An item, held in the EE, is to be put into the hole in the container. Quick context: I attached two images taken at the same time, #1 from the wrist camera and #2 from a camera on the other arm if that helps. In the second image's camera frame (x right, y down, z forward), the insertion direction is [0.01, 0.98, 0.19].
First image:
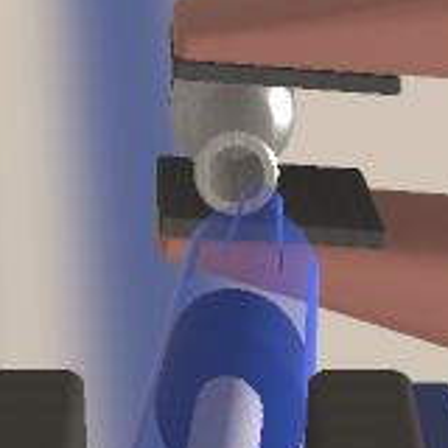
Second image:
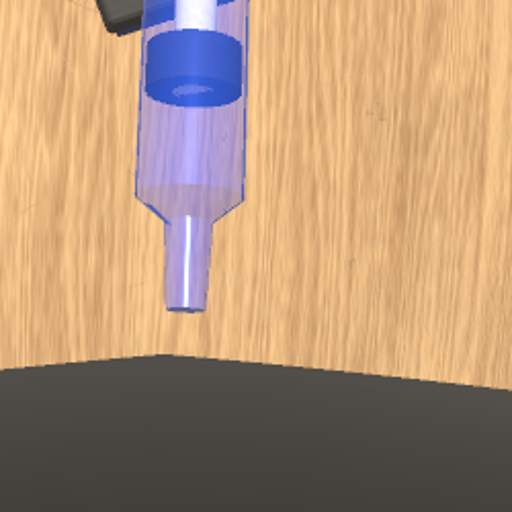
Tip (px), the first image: (261, 205)
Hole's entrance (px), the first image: (236, 174)
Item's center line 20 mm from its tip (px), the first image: (244, 312)
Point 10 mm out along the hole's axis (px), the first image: (238, 221)
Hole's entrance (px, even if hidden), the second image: (162, 403)
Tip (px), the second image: (185, 310)
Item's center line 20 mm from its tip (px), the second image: (191, 146)
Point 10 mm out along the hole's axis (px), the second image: (162, 320)
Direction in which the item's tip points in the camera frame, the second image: [-0.04, 1.00, 0.06]
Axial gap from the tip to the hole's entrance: 11.2 mm
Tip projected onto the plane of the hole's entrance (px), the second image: (185, 405)
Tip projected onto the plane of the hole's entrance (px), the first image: (256, 154)
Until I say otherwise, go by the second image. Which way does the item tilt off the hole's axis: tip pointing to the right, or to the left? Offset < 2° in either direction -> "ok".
Left
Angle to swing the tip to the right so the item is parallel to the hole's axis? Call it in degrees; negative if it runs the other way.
2
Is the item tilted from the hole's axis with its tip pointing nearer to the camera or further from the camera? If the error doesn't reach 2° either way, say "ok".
Nearer
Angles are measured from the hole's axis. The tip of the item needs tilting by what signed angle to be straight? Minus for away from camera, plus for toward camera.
-8°
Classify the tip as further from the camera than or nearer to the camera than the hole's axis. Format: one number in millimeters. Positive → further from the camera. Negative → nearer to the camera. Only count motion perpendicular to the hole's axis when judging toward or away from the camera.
-2.2
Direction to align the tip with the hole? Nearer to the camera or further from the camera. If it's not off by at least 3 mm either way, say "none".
none
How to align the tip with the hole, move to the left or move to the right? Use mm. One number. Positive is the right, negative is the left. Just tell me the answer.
-2.7
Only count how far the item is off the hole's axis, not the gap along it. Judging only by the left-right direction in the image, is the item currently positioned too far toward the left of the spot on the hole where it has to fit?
No
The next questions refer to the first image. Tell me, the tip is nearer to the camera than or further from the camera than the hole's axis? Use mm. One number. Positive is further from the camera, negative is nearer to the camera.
-2.3
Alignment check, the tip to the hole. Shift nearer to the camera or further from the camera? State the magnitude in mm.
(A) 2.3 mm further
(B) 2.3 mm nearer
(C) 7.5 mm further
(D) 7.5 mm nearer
A
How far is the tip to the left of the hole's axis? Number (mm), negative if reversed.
-2.7
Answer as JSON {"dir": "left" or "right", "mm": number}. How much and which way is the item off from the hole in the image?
{"dir": "right", "mm": 2.7}
